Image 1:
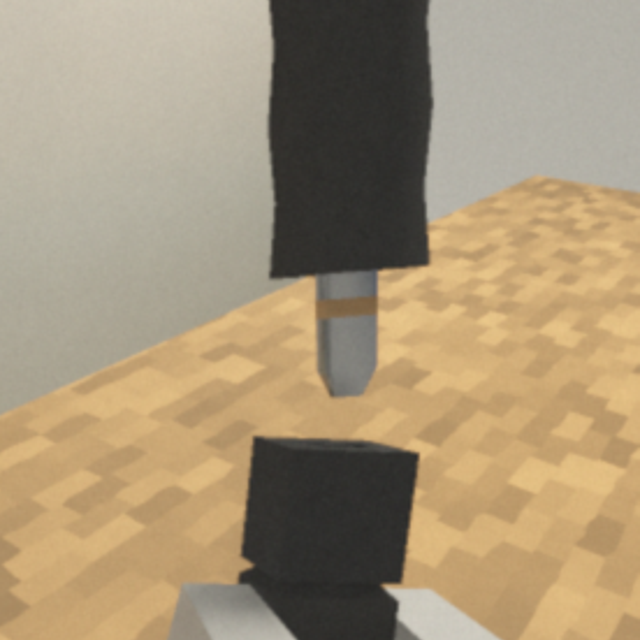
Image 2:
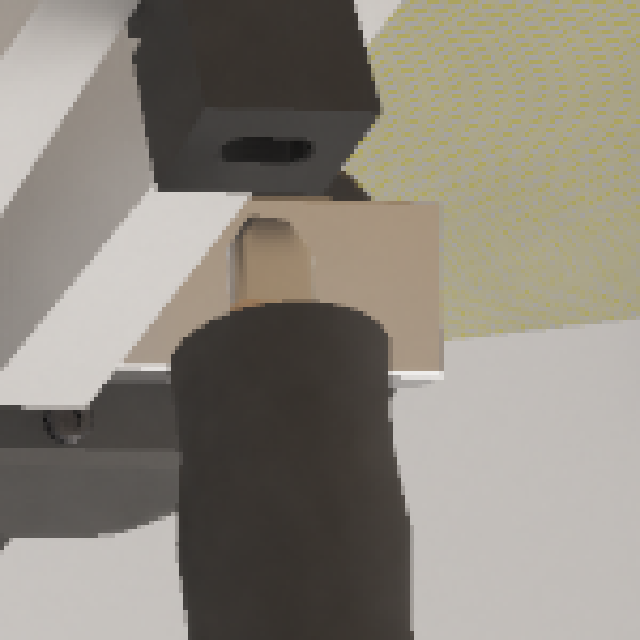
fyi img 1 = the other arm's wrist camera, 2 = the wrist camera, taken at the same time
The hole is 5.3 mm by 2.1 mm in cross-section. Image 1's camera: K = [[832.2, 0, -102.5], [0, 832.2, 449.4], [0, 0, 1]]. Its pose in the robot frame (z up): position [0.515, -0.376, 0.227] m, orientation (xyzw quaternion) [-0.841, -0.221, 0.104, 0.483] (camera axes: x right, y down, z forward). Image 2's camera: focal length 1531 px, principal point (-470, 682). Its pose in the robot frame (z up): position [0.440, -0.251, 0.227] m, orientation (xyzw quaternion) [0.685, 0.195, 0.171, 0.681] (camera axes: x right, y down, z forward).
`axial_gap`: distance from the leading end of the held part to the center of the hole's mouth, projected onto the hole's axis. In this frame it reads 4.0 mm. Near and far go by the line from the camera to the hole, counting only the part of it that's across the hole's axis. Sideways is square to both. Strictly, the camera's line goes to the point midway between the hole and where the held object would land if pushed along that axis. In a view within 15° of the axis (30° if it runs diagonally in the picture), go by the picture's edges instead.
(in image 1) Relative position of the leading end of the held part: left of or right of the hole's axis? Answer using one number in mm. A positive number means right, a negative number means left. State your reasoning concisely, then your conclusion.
Tip at (346, 396), hole at (332, 444)
Gap along the axis ≈ 4.0 mm
Pushed straight in, it lands at (340, 446)
Its miss has a component of 7.8 px right
Scale that way ≈ 13.94 px/mm
Offset = 7.8 / 13.94 = 0.6 mm
Final answer: 0.6
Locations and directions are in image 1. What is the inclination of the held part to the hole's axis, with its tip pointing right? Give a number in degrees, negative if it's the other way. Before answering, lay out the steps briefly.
Tip at (346, 396)
20 mm back along its center line: (347, 134)
If it were straight, that would be at (378, 133)
The difference has a component of 31.6 px left
At about 15.04 px/mm, that's 31.6 / 15.04 = 2.1 mm
Its tail end leans asin(2.1 / 20) = 6° that way, so its tip points right
Final answer: 6
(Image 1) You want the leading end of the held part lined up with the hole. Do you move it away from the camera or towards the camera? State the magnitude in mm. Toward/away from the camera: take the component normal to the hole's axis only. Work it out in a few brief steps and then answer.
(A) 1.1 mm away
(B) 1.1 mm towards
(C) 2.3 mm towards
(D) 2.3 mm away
Image 1: tip at (346, 396), hole at (332, 444)
Image 2: tip at (266, 222), hole at (265, 153)
Let g be the gap along the axis, d the offset away from image 1's camera, and s the offset to the right in image 1
s ≈ 0.6 mm
In image 1 it looks 3.9 mm out along the axis: 0.99 g + 0.11 d = 3.9
In image 2 it looks -0.7 mm across the axis (right is positive): 0.88 d + 0.47 s = -0.7
Solving: g = 4.1 mm, d = -1.1 mm
Final answer: A
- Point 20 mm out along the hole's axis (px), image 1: (363, 190)
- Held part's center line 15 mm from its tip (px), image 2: (283, 442)
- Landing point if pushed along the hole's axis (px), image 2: (255, 167)
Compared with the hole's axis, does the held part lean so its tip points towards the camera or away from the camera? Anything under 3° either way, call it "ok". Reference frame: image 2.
Away
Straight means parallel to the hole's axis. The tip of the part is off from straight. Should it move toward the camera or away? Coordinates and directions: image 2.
toward
